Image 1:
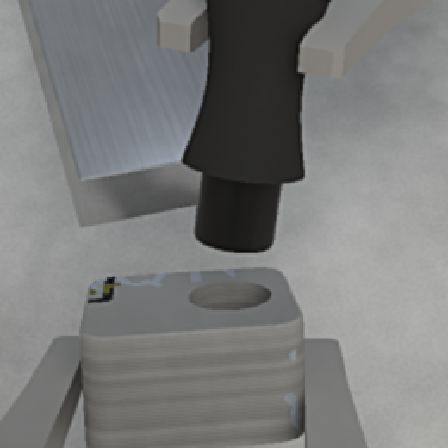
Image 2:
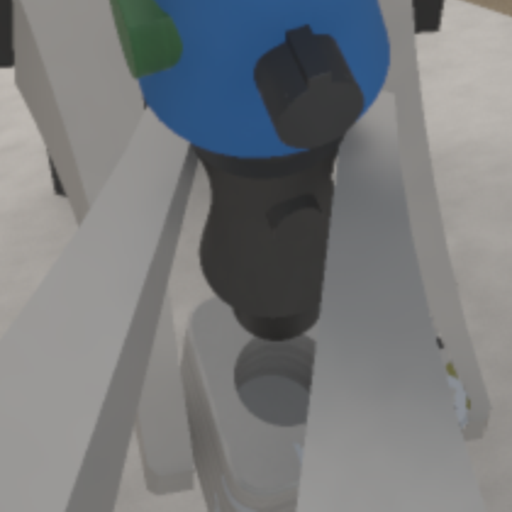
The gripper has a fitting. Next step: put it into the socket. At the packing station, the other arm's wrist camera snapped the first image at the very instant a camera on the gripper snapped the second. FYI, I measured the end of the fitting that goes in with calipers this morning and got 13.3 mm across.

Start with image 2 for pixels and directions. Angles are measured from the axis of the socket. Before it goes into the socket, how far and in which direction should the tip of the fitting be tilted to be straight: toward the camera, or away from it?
3° toward the camera
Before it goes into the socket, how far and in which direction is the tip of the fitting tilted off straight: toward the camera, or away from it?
3° away from the camera
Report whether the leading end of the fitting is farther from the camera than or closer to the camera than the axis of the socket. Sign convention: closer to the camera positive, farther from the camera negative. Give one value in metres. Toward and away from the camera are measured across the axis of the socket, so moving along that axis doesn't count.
-0.0043
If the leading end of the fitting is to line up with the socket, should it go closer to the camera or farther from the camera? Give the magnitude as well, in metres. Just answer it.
0.0043 m closer
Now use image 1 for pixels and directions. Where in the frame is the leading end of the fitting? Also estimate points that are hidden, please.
(233, 240)
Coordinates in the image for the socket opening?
(229, 295)
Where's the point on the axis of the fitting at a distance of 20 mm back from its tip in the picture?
(249, 121)
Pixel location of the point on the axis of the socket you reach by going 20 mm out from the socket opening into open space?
(226, 181)
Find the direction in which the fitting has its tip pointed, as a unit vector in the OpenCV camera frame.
[-0.13, 0.98, 0.15]
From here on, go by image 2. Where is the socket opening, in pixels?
(284, 376)
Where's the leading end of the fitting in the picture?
(279, 297)
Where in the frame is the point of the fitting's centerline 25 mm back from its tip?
(272, 188)
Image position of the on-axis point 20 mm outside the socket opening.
(304, 294)
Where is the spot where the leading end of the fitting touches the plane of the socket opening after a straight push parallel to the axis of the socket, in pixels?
(268, 342)
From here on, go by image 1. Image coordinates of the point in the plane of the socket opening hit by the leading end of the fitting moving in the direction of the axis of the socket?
(235, 306)
